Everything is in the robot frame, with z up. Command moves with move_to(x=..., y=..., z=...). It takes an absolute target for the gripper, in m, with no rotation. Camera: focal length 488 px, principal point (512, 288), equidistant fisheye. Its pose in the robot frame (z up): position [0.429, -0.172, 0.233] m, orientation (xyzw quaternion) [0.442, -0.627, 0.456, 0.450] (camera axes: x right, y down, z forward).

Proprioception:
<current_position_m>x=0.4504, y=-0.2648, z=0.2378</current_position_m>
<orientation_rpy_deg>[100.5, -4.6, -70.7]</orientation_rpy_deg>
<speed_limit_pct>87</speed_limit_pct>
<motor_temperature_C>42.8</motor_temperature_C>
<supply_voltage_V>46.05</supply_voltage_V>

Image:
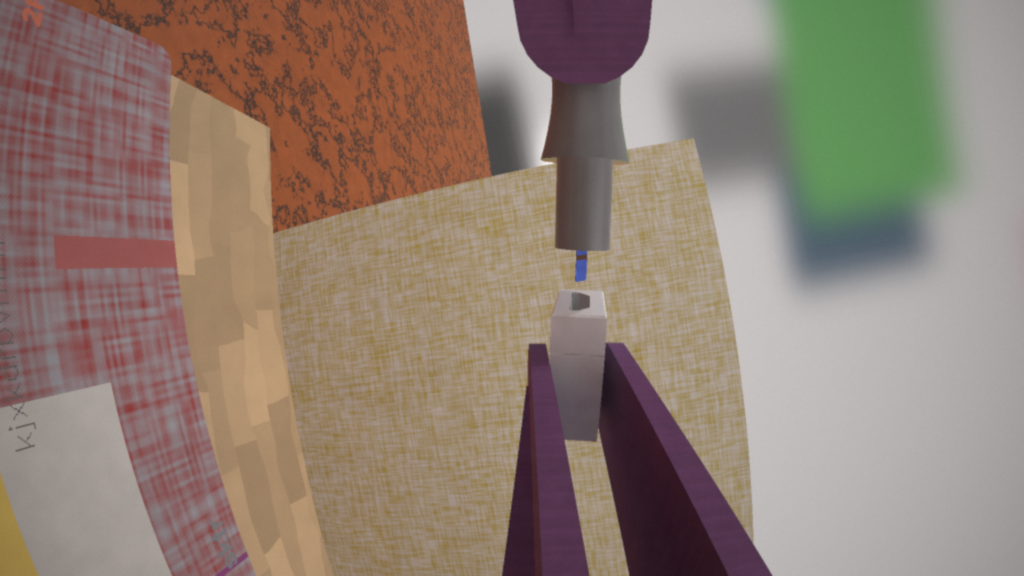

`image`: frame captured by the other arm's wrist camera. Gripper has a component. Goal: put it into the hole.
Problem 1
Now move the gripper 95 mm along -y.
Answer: move_to(x=0.4504, y=-0.3598, z=0.2378)
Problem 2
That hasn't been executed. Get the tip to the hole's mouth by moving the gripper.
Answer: move_to(x=0.4457, y=-0.2647, z=0.2368)
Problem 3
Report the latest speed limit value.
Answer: 87%
